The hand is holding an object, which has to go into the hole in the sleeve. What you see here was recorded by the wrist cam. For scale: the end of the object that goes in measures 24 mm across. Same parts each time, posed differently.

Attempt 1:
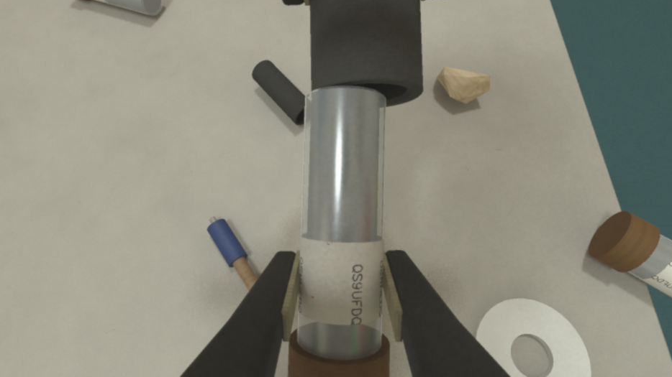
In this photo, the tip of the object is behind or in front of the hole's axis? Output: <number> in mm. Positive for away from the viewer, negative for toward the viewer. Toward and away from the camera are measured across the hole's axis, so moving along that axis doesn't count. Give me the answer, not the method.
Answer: -3.7

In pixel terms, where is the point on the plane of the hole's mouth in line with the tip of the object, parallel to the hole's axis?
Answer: [345, 94]

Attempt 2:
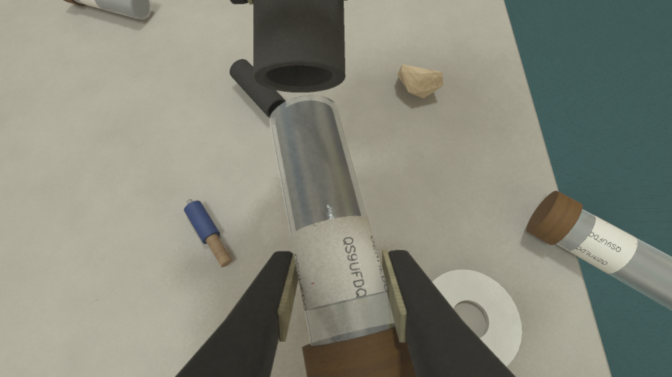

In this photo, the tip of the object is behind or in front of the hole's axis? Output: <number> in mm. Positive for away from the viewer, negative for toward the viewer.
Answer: -7.1

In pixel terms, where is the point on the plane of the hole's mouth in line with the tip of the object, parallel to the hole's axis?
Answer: [303, 72]
